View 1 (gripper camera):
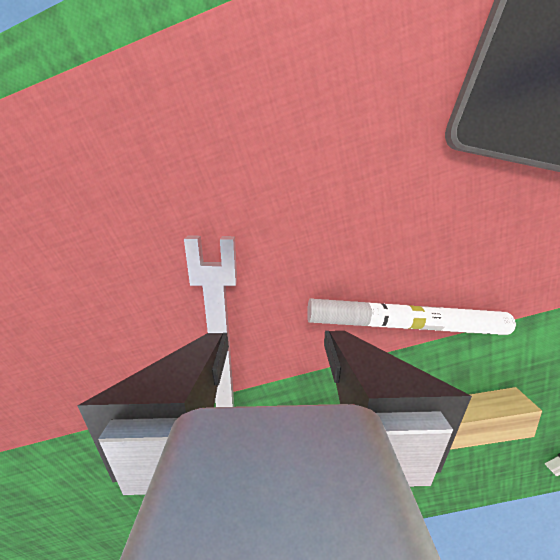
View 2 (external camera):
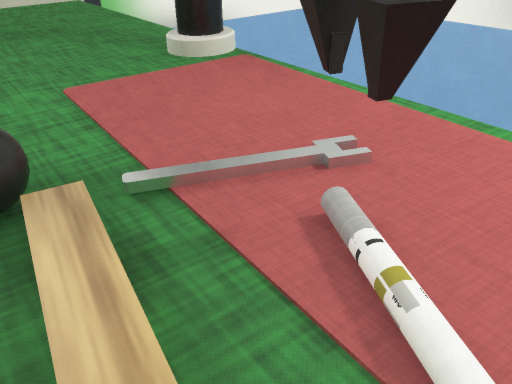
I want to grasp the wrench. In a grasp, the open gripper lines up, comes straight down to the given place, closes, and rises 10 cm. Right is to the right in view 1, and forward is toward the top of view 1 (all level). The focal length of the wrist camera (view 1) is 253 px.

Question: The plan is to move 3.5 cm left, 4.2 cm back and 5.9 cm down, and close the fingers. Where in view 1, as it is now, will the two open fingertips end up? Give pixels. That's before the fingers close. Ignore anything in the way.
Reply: (198, 337) and (257, 336)

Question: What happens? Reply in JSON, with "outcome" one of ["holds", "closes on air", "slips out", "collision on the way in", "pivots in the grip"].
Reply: {"outcome": "holds"}
